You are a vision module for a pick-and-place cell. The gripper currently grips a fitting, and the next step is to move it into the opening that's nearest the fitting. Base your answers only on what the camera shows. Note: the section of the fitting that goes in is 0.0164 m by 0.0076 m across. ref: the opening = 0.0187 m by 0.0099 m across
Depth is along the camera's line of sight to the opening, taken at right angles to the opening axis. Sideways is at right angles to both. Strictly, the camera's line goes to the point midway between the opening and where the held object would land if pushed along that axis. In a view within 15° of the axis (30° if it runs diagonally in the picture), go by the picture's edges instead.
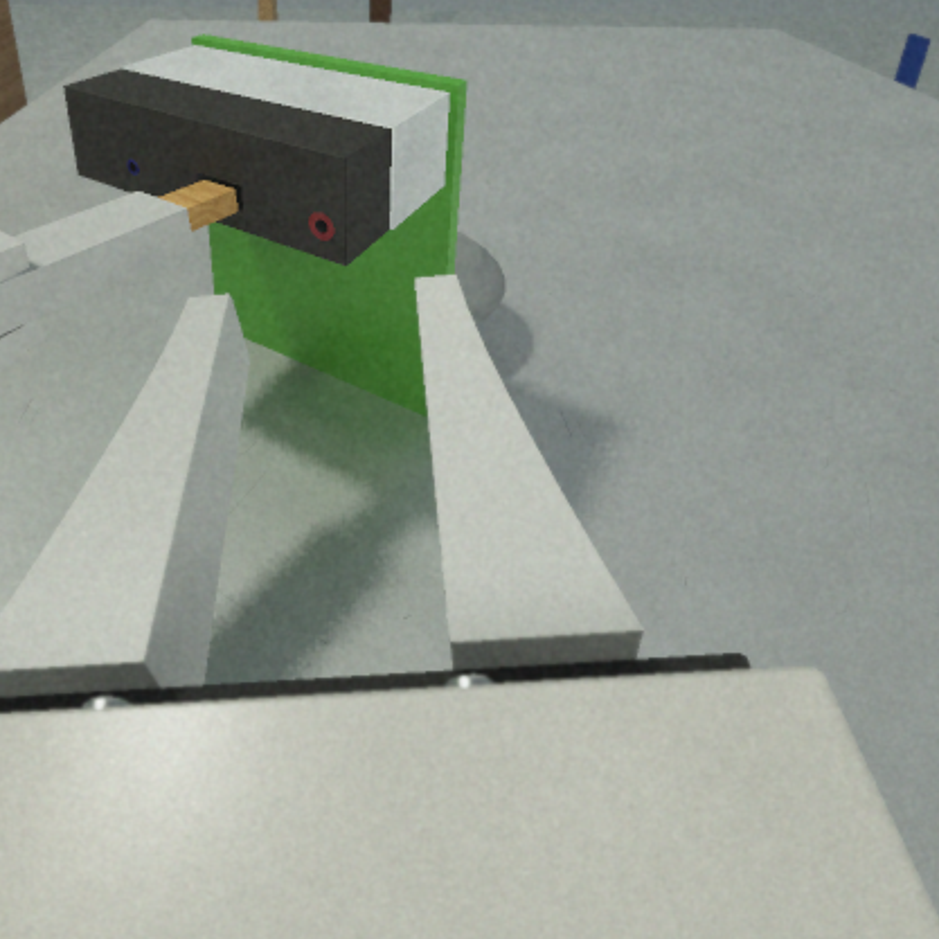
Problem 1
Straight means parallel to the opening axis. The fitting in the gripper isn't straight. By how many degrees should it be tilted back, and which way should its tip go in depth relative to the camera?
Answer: 9°, tip away from the camera

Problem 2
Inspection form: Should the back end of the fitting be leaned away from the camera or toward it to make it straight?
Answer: The back end should be leaned 9° toward the camera.

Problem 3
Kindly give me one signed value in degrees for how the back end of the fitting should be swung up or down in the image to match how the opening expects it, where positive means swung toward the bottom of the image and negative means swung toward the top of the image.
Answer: +6°

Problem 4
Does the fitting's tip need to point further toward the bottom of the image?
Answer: No

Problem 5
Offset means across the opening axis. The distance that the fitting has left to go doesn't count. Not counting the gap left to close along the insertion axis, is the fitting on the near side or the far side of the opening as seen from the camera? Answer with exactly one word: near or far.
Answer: near

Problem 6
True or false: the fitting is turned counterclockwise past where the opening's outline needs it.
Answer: True

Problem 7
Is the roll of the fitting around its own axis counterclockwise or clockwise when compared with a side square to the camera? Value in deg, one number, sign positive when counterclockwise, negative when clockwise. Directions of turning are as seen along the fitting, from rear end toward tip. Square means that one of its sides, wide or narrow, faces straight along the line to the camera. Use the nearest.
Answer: -24
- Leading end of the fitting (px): (221, 195)
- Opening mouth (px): (219, 194)
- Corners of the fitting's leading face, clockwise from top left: (205, 180), (234, 189), (238, 210), (209, 200)
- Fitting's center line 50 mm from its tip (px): (73, 255)
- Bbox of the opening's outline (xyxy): [196, 174, 242, 214]
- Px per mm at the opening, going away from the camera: 2.0
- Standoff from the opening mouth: 1.7 mm
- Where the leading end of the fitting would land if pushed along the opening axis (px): (225, 193)
